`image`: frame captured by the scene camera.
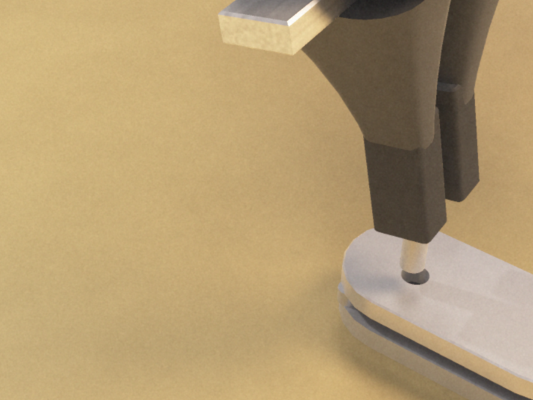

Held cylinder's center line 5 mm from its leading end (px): (414, 247)
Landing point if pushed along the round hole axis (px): (409, 282)
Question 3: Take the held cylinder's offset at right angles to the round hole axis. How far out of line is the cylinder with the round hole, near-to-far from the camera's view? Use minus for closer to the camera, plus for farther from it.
-3 mm
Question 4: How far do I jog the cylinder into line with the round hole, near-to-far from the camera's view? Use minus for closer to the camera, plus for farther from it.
+3 mm
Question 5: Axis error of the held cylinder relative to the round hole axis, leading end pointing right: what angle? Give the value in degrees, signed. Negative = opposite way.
-1
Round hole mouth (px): (415, 275)
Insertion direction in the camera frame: [-0.02, 0.79, 0.61]
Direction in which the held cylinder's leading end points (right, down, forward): [-0.04, 0.81, 0.58]
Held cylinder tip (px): (412, 264)
